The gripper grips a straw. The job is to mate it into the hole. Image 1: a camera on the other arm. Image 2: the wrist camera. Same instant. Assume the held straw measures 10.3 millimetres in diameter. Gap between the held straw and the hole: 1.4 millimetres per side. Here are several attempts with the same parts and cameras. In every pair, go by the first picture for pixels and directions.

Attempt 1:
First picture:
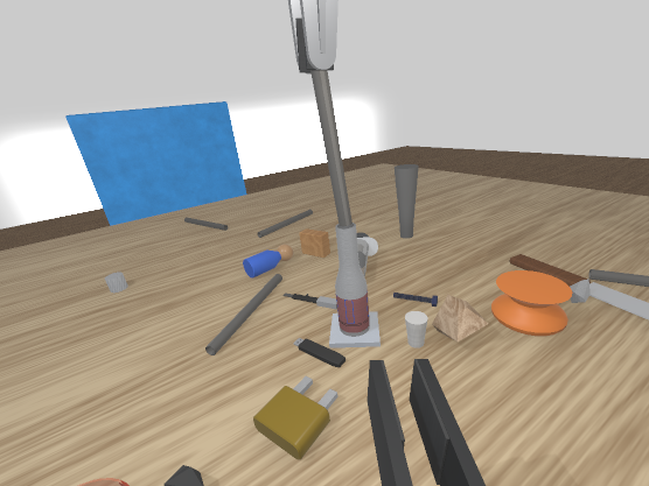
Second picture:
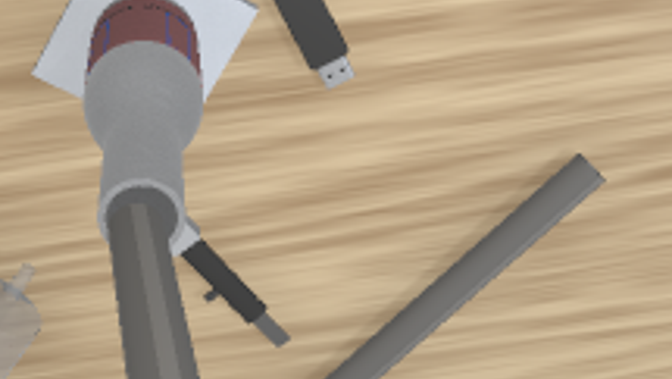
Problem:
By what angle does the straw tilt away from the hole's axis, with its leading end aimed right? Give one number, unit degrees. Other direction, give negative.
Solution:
4
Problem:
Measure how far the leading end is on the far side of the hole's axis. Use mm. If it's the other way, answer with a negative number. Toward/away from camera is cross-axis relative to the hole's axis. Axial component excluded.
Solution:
1.9
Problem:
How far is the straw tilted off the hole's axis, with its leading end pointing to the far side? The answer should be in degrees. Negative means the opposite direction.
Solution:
3
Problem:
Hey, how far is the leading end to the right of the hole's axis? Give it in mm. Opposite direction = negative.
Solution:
0.2
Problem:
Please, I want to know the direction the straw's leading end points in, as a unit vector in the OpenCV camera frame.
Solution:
[0.18, 0.87, 0.45]

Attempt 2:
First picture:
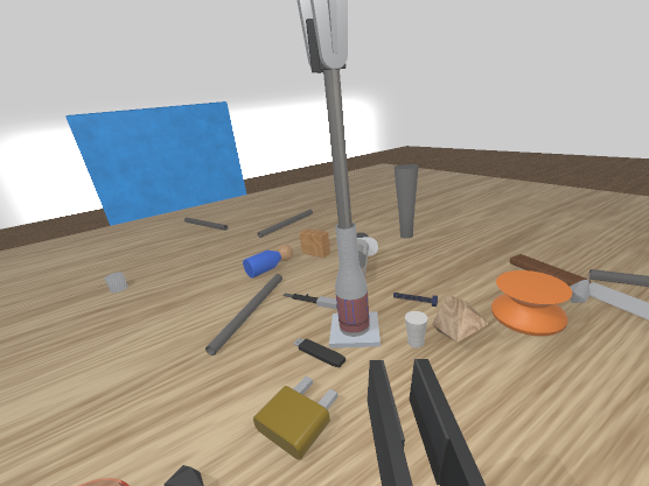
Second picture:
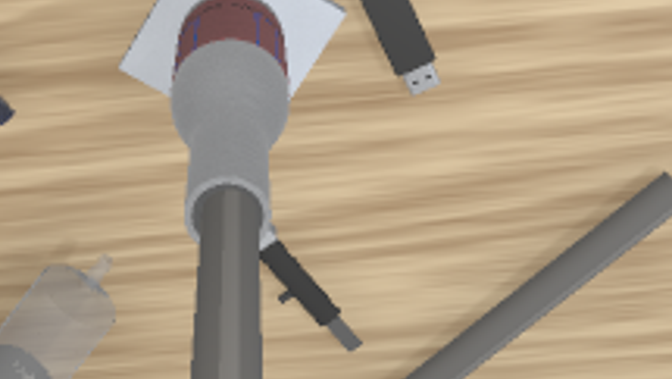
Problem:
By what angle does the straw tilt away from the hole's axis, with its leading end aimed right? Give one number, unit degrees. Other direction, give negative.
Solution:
0
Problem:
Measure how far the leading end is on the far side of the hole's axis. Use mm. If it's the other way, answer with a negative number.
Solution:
-0.5
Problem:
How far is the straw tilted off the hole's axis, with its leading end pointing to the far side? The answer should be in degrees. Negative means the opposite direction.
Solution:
0
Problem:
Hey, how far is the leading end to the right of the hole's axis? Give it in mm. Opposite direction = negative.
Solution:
-0.2
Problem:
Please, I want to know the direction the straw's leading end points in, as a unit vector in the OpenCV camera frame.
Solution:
[0.10, 0.91, 0.41]
